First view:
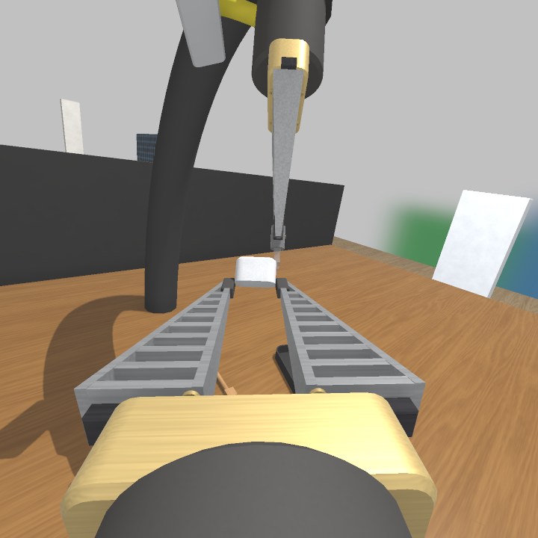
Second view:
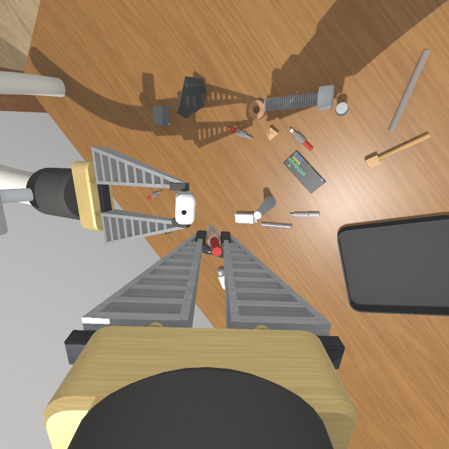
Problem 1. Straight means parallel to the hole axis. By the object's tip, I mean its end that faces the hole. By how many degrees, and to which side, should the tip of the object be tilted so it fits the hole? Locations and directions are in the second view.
4° to the left
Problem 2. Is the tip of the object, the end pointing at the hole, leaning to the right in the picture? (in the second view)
Yes
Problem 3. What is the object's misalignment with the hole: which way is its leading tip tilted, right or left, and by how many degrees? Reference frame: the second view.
Right, 4 degrees
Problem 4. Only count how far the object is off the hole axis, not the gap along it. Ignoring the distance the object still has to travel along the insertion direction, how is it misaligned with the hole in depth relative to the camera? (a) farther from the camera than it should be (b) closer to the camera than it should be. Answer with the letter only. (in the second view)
a
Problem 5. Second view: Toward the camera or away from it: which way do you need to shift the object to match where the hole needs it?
Toward
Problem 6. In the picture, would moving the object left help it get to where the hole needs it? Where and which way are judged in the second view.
Yes
